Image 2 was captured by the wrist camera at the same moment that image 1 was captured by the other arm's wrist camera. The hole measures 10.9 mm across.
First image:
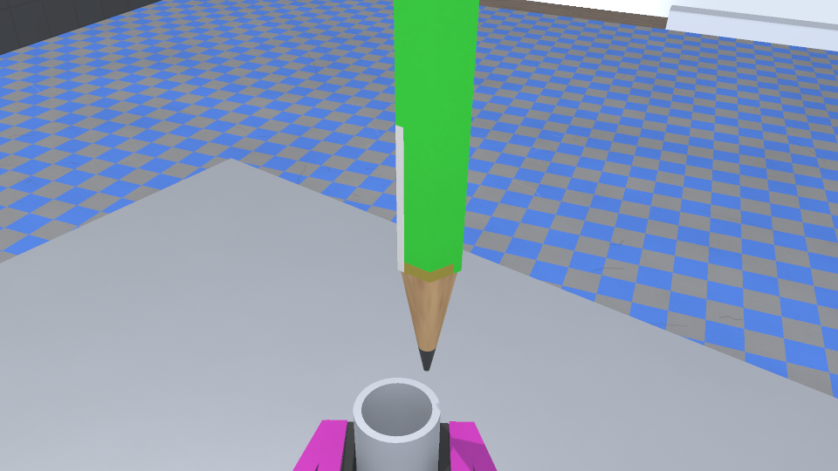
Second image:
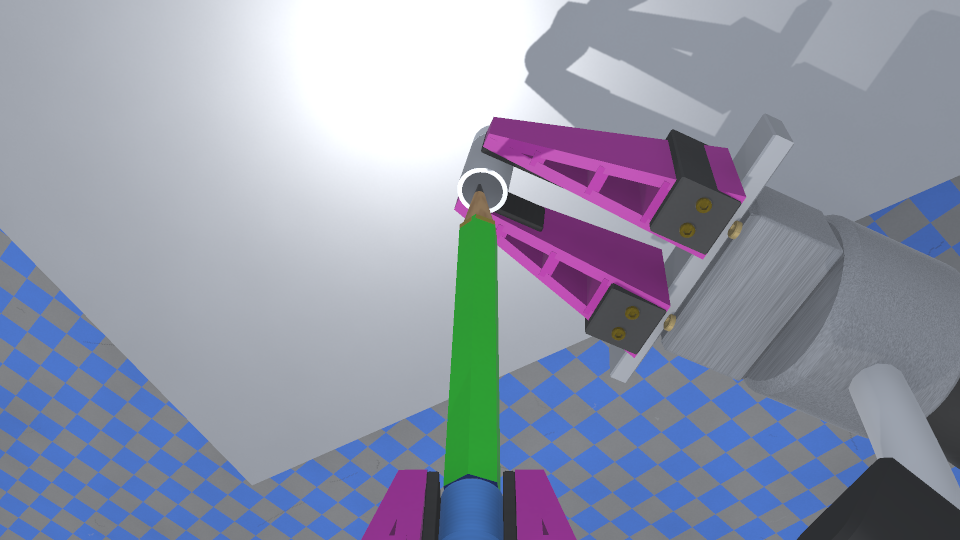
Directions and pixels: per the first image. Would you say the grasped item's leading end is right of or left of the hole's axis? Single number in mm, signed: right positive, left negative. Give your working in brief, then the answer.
Leading end at x=426, y=368, hole at x=396, y=408
Gap along the axis ≈ 6.6 mm
Pushed straight in, it lands at x=426, y=400
Its miss has a component of 29.0 px right
Scale that way ≈ 6.5 px/mm
Offset = 29.0 / 6.5 = 4.5 mm
So: 4.5
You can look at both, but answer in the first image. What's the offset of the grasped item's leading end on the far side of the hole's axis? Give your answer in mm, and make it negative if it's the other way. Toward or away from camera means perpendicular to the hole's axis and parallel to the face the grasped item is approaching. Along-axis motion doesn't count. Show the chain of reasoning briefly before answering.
The first image: leading end at x=426, y=368, hole at x=396, y=408
The second image: leading end at x=479, y=185, hole at x=482, y=191
Let g be the gap along the axis, d the offset away from the first image's camera, and s the offset to the right in the first image
s ≈ 4.5 mm
In the first image it looks 5.7 mm out along the axis: 0.69 g + 0.73 d - 0.02 s = 5.7
In the second image it looks -1.1 mm across the axis (right is positive): -0.99 d + 0.14 s = -1.1
Solving: g = 6.5 mm, d = 1.7 mm
So: 1.7
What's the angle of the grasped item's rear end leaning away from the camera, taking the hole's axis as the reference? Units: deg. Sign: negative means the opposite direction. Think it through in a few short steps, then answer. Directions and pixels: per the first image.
Leading end at x=426, y=368
50 mm back along its center line: x=434, y=56
If it were straight, that would be at x=433, y=35
The difference has a component of 17.8 px closer to the camera
At about 2.88 px/mm, that's 17.8 / 2.88 = 6.2 mm
Its rear end leans asin(6.2 / 50) = 7° that way, so its leading end points farther from the camera
So: -7
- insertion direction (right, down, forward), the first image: [-0.01, 0.84, 0.54]
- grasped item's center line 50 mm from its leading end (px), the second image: x=476, y=303
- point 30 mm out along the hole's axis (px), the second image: x=466, y=247
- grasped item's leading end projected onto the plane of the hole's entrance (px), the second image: x=482, y=174
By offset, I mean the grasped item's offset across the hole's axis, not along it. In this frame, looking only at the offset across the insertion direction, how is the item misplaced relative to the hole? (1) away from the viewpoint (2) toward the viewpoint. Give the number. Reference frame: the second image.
2
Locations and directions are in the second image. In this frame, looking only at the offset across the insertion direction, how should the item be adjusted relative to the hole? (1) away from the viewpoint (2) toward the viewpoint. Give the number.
1
